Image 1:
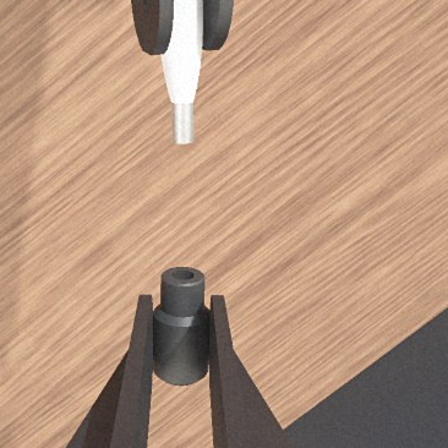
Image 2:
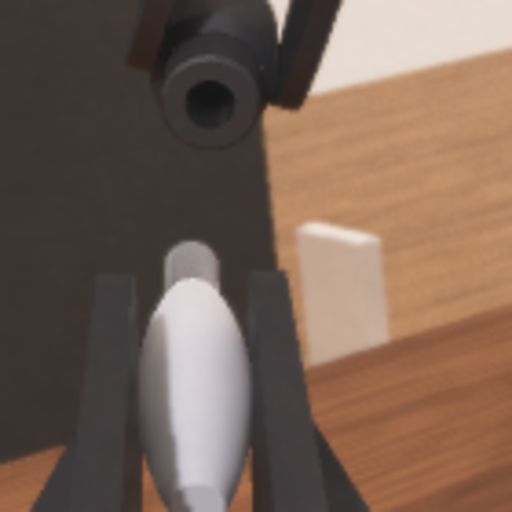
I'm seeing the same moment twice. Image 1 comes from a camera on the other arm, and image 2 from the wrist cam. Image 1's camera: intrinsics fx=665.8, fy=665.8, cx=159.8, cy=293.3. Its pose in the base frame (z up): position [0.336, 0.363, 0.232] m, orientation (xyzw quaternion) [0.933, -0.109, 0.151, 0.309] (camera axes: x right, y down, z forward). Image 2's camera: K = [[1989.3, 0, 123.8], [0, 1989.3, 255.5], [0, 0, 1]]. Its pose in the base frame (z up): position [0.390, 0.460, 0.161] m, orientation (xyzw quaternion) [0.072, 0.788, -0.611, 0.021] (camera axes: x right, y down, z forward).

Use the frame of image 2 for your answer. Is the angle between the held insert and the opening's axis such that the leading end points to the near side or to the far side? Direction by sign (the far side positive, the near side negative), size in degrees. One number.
1

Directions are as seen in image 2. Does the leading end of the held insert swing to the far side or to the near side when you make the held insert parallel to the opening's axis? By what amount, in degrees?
Near side, 1°

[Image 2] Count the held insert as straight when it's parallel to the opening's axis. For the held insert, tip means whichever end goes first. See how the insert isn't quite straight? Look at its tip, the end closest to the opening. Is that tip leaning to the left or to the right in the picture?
Left

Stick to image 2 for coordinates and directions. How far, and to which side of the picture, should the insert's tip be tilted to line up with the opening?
3° to the right

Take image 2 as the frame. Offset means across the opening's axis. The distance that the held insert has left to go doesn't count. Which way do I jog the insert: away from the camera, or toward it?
toward

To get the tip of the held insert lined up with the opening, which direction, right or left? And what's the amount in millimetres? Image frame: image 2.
0 mm
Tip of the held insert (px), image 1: (183, 141)
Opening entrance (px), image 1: (183, 275)
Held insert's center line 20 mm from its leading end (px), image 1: (180, 30)
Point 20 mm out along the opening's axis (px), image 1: (185, 179)
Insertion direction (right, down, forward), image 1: [-0.01, 0.90, 0.45]
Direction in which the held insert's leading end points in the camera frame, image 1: [0.04, 0.88, 0.47]
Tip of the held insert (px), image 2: (191, 264)
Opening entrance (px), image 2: (210, 104)
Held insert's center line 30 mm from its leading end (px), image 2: (195, 444)
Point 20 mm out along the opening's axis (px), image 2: (201, 185)
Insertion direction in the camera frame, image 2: [0.07, -0.40, 0.91]
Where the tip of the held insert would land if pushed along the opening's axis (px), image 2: (203, 148)
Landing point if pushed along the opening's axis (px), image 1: (180, 266)
